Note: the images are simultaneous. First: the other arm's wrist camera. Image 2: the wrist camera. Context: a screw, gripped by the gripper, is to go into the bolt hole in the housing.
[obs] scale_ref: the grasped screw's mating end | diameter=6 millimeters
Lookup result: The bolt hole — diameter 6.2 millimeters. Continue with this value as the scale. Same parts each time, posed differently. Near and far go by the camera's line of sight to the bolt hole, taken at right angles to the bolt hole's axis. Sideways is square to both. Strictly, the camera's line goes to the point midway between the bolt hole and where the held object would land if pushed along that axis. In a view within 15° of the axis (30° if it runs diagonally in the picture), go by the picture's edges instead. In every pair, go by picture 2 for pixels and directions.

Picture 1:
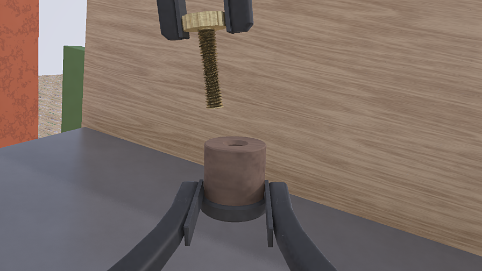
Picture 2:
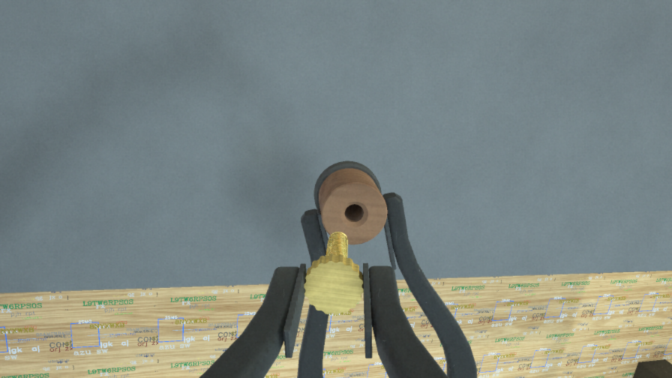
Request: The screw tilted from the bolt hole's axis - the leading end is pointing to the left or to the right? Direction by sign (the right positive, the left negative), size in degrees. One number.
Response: 7
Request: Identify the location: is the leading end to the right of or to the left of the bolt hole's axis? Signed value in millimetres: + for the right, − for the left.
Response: -7.1
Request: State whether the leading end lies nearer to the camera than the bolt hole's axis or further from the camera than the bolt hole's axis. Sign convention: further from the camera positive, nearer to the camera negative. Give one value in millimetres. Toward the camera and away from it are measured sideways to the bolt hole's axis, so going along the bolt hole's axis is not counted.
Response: 1.7
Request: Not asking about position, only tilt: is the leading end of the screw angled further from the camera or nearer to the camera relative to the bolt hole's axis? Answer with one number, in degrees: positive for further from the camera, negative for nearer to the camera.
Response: 2
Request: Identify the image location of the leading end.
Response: [338, 240]
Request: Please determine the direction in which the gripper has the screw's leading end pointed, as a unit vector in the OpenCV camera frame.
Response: [0.04, -0.30, 0.95]
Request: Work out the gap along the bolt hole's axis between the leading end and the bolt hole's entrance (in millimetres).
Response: 12.2

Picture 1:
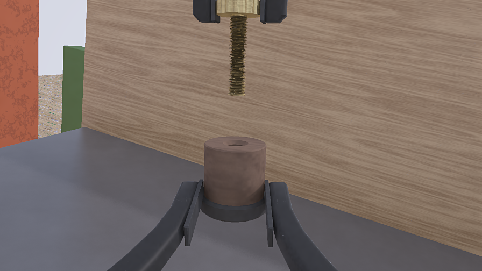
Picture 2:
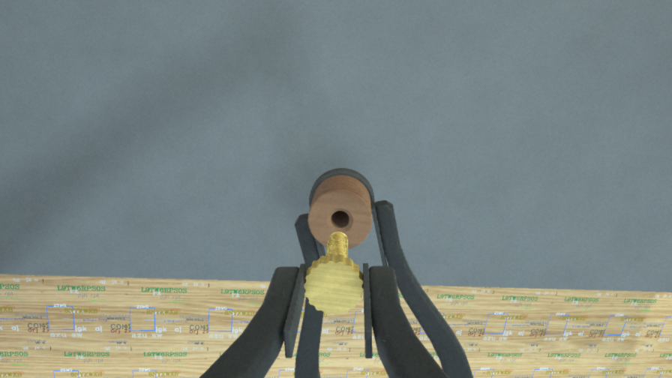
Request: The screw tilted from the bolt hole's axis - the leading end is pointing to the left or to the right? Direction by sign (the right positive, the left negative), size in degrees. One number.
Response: 0
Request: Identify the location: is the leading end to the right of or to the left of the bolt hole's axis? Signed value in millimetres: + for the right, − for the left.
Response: 0.0
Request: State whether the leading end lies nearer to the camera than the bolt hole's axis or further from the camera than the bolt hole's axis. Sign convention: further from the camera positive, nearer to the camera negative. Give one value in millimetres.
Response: 0.0
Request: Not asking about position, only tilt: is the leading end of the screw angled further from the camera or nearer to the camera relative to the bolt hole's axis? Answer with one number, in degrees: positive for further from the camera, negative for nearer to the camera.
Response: 0
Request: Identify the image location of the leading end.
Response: [338, 240]
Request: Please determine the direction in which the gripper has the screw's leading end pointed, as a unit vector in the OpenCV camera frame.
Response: [0.04, -0.30, 0.95]
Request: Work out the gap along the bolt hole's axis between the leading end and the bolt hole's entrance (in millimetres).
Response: 16.4

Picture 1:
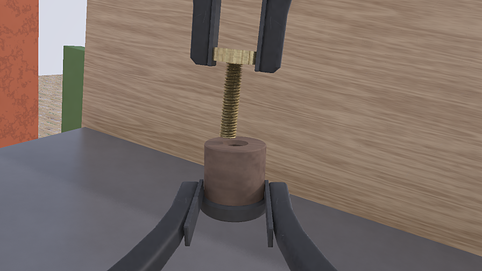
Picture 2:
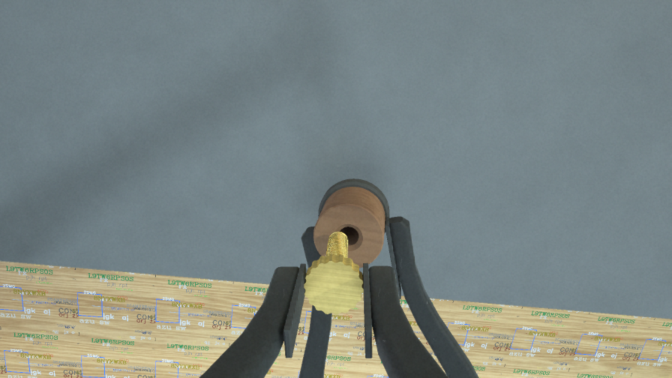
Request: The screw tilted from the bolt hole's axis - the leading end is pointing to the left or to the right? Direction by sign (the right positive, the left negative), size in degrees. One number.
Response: -4
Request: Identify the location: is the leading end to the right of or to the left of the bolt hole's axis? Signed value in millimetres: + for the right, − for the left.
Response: -2.7
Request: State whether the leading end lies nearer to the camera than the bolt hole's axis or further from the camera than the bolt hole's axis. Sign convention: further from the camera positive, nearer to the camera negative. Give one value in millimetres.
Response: 0.8
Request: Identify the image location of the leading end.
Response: [338, 240]
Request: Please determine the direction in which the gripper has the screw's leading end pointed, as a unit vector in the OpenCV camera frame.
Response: [0.04, -0.30, 0.95]
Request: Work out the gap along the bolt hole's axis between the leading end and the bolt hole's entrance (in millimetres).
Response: 2.1

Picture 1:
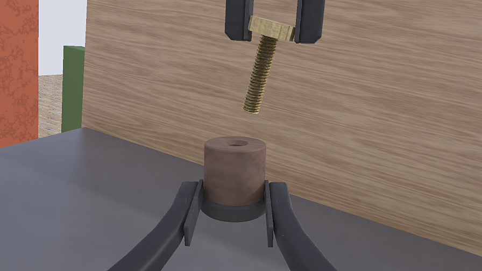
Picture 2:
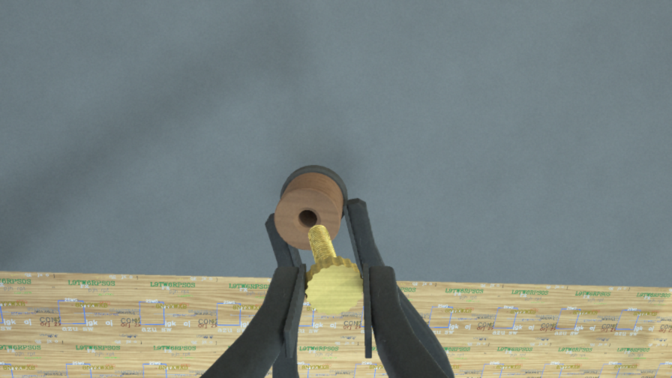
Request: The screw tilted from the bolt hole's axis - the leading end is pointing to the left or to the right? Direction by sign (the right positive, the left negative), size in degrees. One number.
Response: -15
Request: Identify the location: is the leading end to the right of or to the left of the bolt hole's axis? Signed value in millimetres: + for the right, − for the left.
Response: 4.3
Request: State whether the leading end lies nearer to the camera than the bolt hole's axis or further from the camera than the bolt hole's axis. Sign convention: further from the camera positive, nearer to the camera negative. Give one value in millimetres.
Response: -1.7
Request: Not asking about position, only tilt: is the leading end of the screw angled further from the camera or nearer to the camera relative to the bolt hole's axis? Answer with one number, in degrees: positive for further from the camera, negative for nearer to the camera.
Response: -1
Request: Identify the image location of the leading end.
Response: [317, 233]
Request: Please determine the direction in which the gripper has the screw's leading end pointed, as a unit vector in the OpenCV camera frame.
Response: [-0.18, -0.40, 0.90]
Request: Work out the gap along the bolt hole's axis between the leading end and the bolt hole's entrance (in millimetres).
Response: 11.3

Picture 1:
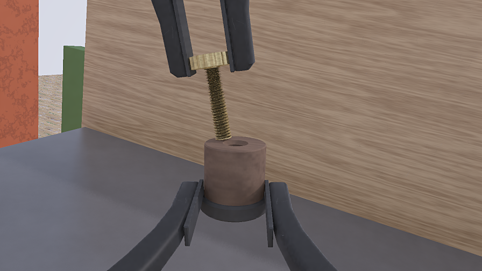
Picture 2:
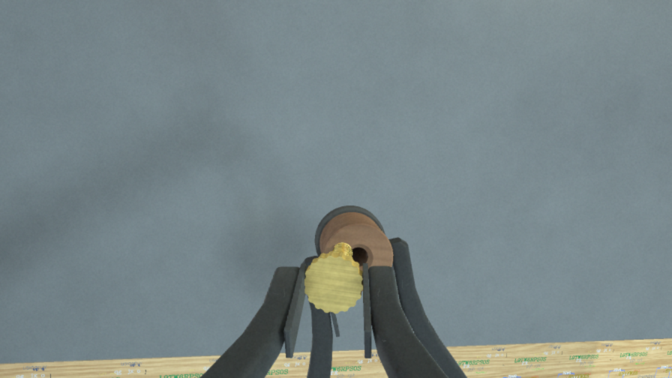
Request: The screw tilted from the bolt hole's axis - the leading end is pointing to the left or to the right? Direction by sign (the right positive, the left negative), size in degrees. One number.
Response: 10
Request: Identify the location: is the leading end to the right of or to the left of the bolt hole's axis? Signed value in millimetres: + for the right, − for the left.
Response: -3.6
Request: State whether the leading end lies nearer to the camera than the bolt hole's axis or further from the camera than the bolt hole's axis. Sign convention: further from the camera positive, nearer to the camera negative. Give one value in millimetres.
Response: -4.1
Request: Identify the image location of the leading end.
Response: [342, 251]
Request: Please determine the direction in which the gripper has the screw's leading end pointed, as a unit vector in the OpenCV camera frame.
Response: [0.09, -0.15, 0.98]
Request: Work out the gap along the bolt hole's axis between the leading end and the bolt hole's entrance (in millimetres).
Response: 0.6

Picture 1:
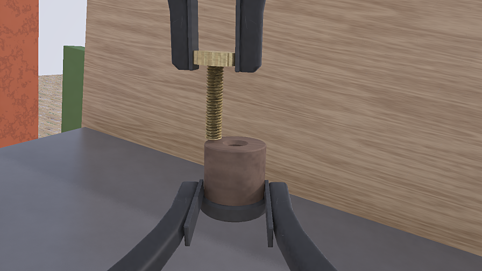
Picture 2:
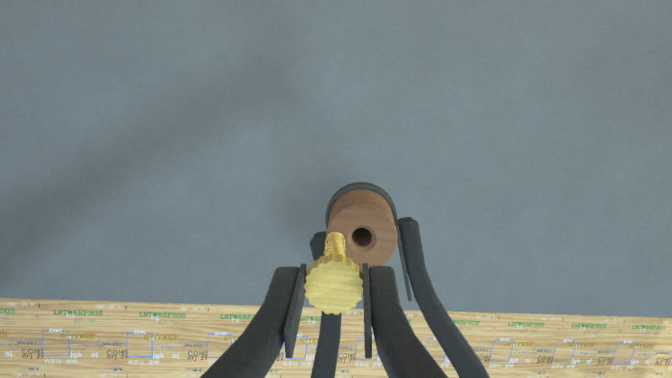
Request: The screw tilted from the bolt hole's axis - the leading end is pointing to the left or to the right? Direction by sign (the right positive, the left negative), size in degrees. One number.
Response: -2
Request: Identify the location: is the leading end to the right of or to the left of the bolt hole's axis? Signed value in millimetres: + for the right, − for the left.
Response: -7.9
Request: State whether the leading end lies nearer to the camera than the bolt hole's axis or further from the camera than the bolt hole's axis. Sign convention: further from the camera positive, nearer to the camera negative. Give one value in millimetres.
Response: 0.6
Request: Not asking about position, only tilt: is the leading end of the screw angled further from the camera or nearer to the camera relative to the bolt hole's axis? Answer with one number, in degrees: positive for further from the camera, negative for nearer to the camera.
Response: -2
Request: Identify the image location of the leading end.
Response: [335, 240]
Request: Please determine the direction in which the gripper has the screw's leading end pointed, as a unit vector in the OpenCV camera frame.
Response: [0.01, -0.30, 0.95]
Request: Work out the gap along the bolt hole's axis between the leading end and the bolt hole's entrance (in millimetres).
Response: 1.2
